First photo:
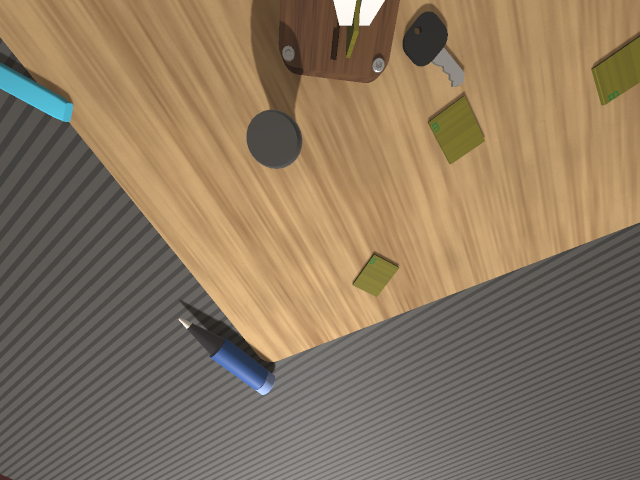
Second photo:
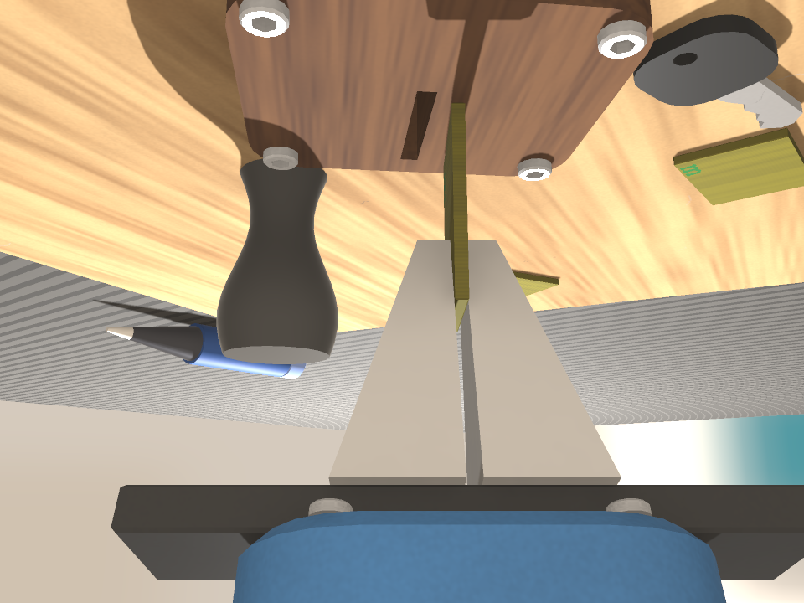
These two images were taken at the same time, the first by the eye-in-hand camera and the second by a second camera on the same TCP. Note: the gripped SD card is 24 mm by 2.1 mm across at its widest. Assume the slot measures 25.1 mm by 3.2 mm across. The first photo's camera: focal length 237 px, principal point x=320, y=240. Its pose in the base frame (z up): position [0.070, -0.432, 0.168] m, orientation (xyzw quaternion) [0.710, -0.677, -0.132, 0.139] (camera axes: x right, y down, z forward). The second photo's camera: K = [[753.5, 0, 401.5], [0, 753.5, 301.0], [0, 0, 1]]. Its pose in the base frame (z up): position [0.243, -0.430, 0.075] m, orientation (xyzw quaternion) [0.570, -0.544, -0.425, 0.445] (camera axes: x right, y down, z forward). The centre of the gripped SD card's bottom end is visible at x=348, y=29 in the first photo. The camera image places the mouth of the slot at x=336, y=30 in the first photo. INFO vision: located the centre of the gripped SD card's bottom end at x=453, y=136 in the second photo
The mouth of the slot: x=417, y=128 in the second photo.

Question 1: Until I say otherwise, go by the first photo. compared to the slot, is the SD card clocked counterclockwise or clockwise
counterclockwise

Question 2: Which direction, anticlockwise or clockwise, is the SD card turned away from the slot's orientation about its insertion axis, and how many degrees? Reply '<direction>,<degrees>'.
anticlockwise,6.1

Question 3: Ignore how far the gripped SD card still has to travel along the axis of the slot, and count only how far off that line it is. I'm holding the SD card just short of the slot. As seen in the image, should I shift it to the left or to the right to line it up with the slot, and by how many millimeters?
To the left, 6.1 mm

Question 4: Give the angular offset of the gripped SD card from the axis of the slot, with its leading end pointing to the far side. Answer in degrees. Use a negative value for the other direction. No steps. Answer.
0.0

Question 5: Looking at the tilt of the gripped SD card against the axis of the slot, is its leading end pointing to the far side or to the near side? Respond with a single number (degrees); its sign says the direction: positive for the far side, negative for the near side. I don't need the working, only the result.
0.0

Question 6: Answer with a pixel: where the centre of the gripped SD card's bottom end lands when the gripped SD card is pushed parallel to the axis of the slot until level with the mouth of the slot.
x=348, y=30

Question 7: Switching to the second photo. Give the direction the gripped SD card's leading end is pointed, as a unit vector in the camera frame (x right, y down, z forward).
[0.00, -0.97, 0.24]

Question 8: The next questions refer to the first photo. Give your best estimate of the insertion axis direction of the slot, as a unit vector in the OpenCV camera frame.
[0.00, -0.38, 0.93]

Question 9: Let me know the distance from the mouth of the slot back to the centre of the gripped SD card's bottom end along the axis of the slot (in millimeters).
1.4 mm

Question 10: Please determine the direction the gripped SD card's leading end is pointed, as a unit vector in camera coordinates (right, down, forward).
[0.00, -0.38, 0.93]

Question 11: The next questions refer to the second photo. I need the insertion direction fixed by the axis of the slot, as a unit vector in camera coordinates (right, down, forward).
[0.00, -0.97, 0.24]

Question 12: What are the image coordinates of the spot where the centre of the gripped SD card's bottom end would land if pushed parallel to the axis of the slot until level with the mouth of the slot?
x=453, y=129

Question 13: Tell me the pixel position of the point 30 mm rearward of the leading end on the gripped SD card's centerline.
x=456, y=305

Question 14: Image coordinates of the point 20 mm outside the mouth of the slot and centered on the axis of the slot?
x=417, y=238

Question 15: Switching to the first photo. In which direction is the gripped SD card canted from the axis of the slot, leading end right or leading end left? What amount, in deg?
0.0 deg

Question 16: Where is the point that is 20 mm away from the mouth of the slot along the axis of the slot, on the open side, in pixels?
x=339, y=10

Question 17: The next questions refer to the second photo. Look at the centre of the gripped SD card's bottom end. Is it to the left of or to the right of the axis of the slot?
Right

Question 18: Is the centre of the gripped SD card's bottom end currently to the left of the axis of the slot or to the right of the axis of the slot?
Right
